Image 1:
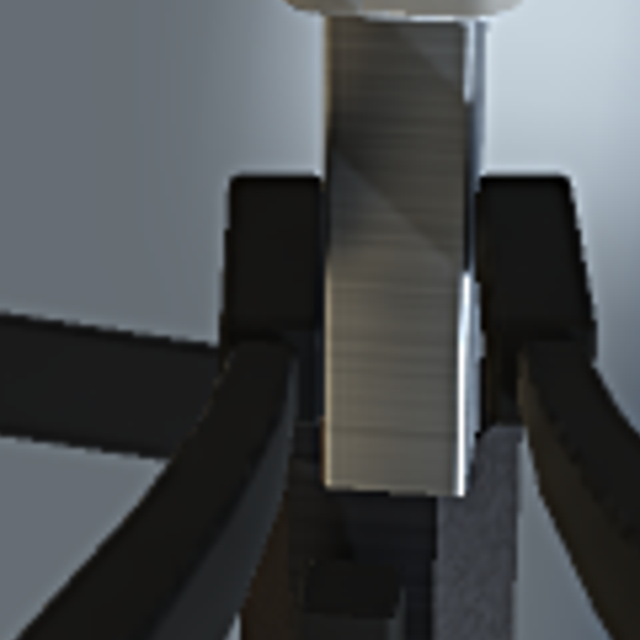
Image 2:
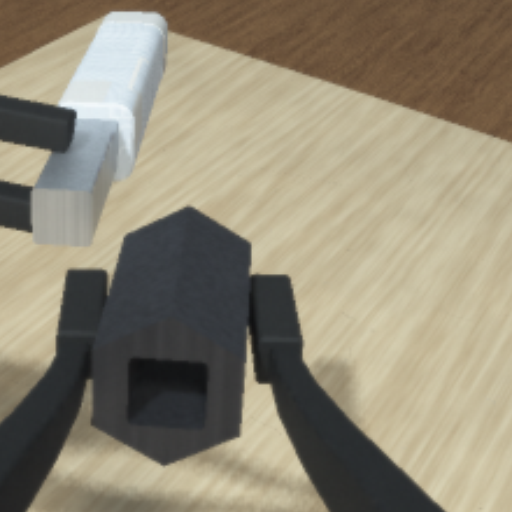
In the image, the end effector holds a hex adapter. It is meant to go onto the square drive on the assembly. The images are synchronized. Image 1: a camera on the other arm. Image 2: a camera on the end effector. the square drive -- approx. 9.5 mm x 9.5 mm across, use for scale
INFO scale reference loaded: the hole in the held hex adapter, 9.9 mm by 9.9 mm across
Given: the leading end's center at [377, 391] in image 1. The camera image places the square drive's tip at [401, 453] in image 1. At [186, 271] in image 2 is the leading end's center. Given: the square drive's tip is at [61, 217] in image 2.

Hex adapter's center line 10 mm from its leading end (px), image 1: [376, 500]
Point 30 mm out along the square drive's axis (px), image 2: [26, 302]
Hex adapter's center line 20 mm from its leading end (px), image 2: [176, 333]
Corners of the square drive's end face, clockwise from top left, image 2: [31, 188], [91, 191], [91, 247], [32, 243]
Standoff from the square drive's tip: 8.2 mm
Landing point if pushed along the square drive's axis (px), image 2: [190, 249]
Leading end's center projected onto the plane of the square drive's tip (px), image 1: [378, 298]
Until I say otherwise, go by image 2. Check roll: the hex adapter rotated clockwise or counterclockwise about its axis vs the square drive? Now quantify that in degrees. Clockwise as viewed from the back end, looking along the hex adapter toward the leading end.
1° clockwise
